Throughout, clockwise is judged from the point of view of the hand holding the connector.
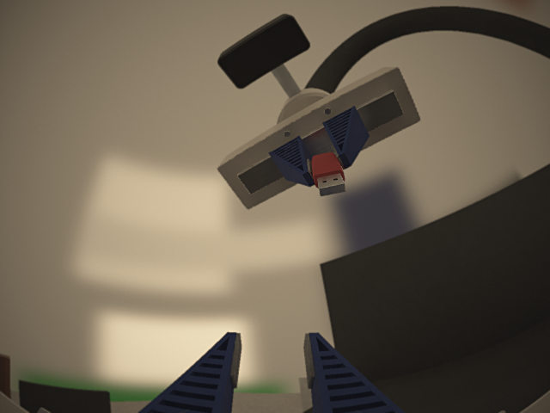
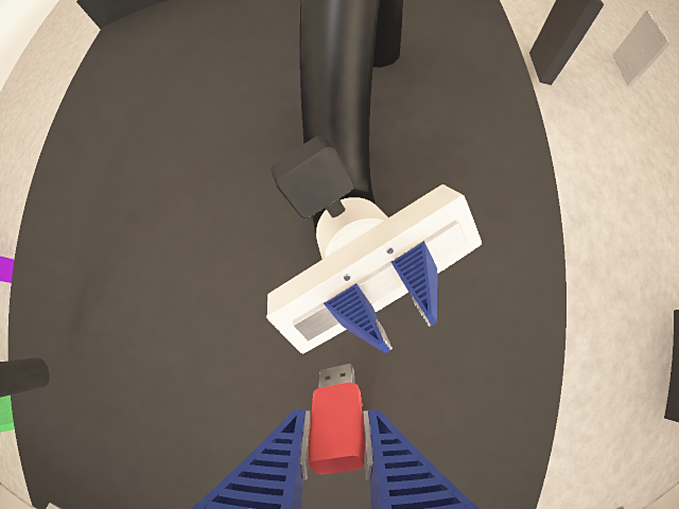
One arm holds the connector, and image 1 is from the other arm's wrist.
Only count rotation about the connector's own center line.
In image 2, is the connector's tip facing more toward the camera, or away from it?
away

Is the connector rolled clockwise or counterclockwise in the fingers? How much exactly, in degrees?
counterclockwise, 16 deg

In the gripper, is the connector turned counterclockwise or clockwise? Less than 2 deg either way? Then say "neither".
counterclockwise
